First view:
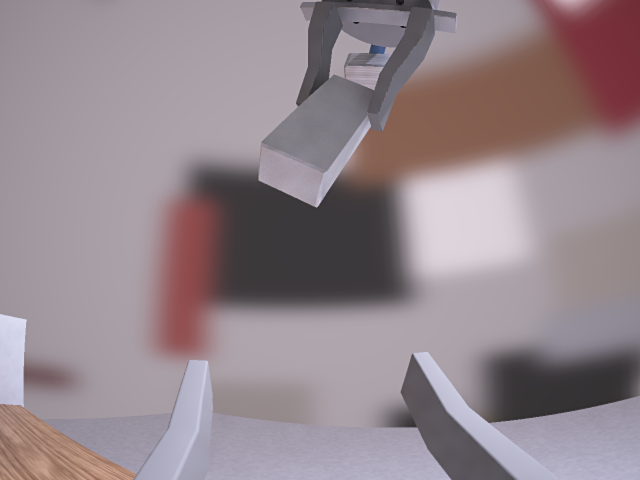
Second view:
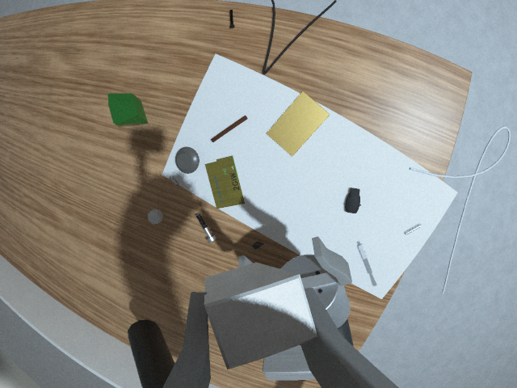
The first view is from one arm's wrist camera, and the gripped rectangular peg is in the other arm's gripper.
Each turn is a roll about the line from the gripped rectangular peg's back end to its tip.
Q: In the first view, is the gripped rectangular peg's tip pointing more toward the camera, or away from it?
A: toward
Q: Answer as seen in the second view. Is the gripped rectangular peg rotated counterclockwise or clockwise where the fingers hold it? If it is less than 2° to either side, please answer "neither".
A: counterclockwise
